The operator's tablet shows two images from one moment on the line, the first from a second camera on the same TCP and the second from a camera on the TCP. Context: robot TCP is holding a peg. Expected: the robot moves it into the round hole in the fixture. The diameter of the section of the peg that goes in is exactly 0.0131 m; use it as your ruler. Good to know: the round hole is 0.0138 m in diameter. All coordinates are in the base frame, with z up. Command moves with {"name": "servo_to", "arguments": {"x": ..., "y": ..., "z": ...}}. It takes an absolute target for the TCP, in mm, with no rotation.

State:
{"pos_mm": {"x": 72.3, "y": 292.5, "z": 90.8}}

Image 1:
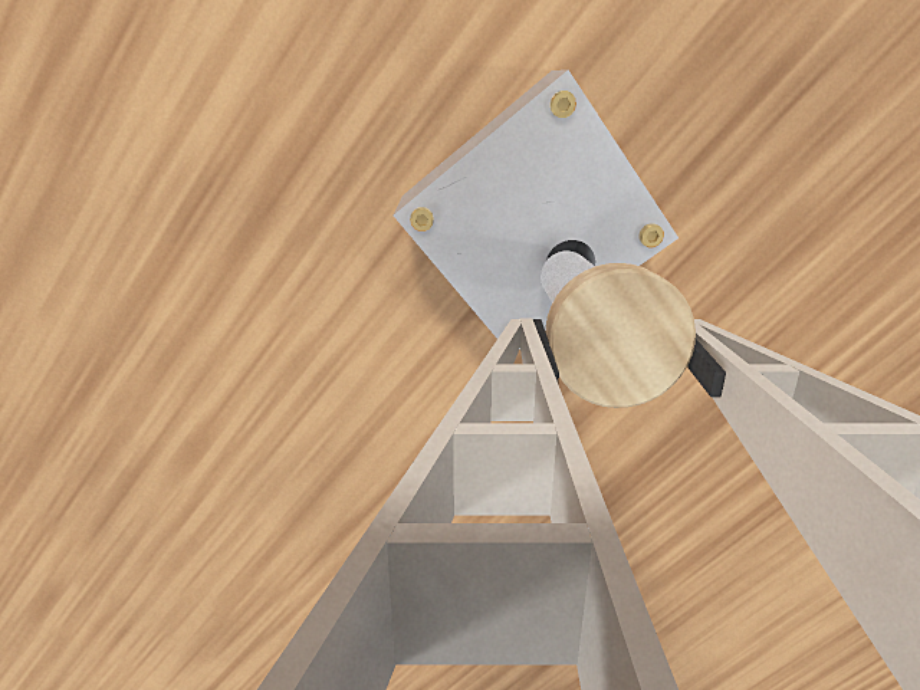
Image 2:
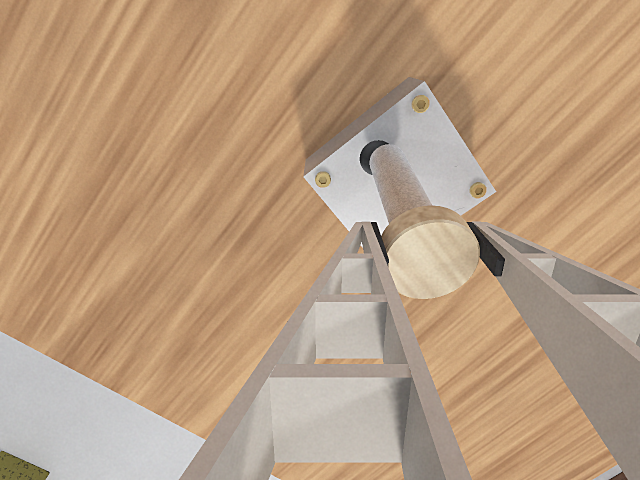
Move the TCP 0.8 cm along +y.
{"name": "servo_to", "arguments": {"x": 72.3, "y": 300.5, "z": 90.8}}
